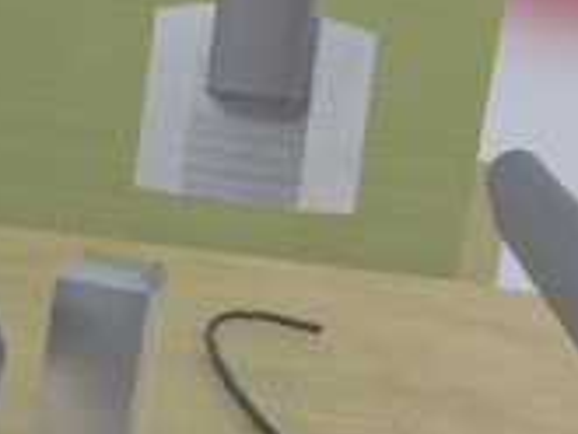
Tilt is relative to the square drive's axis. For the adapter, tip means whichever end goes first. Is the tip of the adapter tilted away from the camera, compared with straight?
No

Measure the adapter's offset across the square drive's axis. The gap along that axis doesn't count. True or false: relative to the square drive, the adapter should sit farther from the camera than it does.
False

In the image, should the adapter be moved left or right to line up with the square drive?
Left
